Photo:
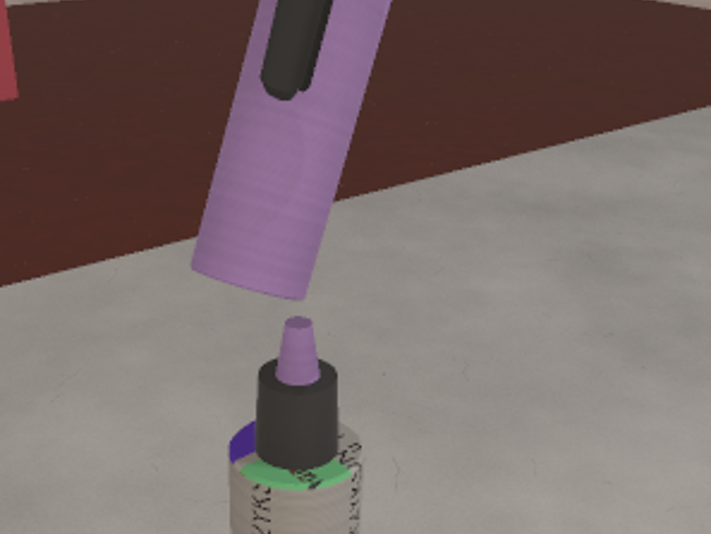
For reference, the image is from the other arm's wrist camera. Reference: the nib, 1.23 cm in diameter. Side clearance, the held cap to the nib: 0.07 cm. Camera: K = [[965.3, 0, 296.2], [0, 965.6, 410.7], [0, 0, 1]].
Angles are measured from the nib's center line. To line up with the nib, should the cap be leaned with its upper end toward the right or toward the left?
Its upper end should be leaned toward the left.
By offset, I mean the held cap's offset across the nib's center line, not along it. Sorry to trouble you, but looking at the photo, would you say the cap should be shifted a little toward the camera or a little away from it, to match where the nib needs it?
toward
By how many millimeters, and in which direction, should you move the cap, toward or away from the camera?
3.5 mm toward the camera
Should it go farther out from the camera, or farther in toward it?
Farther in toward the camera, 3.5 mm.
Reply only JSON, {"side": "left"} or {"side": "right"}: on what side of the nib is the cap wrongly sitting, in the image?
{"side": "left"}
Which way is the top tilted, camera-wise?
Away from the camera.
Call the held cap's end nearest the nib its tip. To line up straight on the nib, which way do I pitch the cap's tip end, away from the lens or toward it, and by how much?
Away from the lens, 19.6°
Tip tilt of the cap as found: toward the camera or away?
As found, the tip is tilted 19.6° toward the camera.
